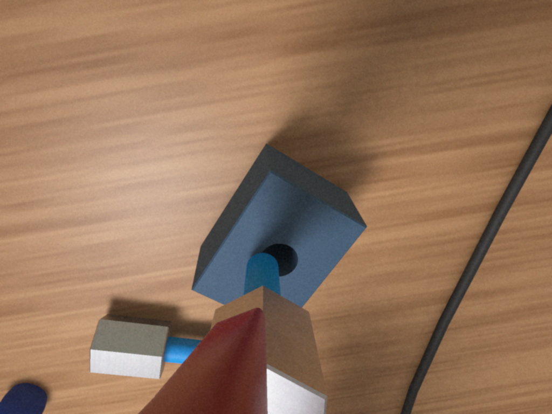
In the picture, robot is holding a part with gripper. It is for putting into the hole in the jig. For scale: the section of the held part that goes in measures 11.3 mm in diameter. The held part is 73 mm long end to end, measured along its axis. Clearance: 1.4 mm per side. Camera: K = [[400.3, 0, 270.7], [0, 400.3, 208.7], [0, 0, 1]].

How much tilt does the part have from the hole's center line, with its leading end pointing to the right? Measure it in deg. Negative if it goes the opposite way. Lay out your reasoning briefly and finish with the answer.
Leading end at (262, 267)
20 mm back along its center line: (262, 293)
If it were straight, that would be at (264, 304)
The difference has a component of 1.3 px to the left
At about 3.27 px/mm, that's 1.3 / 3.27 = 0.4 mm
Its rear end leans asin(0.4 / 20) = 1° that way, so its leading end points to the right
Answer: 1

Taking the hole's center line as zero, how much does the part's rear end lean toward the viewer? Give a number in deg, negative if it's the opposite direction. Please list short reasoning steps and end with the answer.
Leading end at (262, 267)
20 mm back along its center line: (262, 293)
If it were straight, that would be at (264, 304)
The difference has a component of 9.9 px toward the viewer
At about 2.65 px/mm, that's 9.9 / 2.65 = 3.7 mm
Its rear end leans asin(3.7 / 20) = 11° that way, so its leading end points away from the viewer
Answer: 11
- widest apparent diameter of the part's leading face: 32 px
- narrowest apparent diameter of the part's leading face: 30 px
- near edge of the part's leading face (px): (260, 253)
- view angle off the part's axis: 23°
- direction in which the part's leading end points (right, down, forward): [-0.02, -0.25, 0.97]
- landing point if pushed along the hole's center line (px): (262, 262)
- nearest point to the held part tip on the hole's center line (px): (279, 266)
